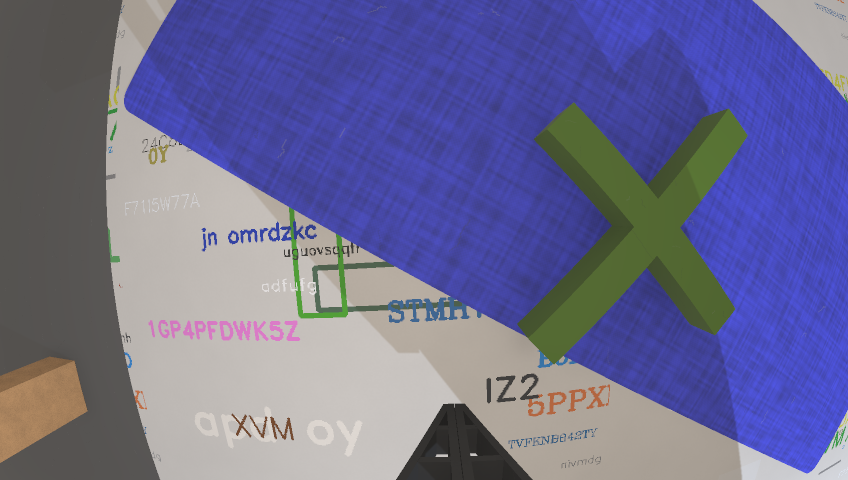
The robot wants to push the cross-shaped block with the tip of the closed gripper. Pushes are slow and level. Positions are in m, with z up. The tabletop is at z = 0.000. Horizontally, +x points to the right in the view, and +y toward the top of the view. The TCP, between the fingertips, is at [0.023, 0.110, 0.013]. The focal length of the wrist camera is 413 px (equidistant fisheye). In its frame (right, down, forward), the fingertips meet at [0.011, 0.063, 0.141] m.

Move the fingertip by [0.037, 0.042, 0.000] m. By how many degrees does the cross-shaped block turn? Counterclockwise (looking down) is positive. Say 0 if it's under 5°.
0

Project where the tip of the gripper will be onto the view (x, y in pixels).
[561, 300]
